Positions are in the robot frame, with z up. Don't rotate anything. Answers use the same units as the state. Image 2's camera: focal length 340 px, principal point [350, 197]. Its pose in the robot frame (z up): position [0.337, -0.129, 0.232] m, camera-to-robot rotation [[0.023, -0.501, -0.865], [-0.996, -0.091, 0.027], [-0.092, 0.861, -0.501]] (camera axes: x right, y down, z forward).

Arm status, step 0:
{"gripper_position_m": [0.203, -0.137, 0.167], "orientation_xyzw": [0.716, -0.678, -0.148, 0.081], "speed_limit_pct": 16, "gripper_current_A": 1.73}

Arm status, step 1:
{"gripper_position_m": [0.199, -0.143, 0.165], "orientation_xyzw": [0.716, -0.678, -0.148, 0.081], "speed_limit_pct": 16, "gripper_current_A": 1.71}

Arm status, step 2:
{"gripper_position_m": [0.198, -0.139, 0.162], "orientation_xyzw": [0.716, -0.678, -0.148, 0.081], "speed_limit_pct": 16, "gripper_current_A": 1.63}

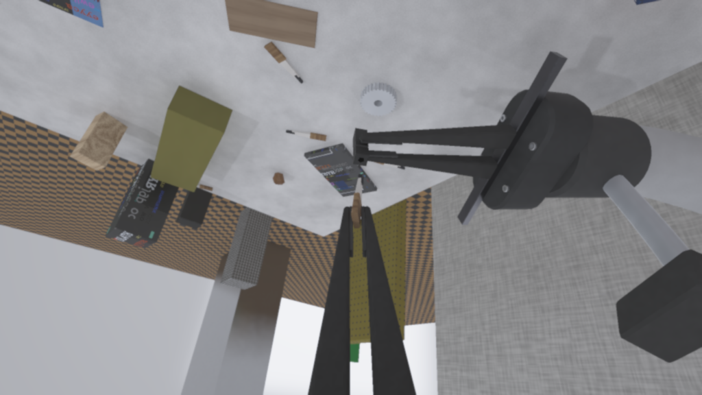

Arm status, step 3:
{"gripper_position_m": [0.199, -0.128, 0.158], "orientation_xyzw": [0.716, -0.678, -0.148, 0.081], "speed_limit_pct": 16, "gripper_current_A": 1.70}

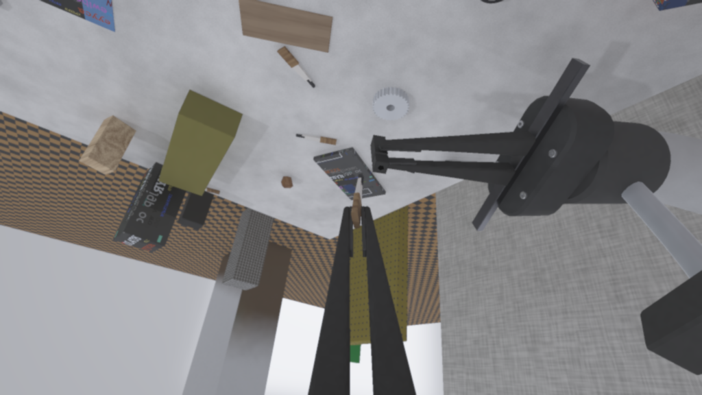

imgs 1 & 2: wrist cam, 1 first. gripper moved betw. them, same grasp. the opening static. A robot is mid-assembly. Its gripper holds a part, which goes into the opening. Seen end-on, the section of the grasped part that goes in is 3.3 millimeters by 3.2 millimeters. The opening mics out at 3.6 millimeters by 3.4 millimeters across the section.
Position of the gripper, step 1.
[0.199, -0.143, 0.165]
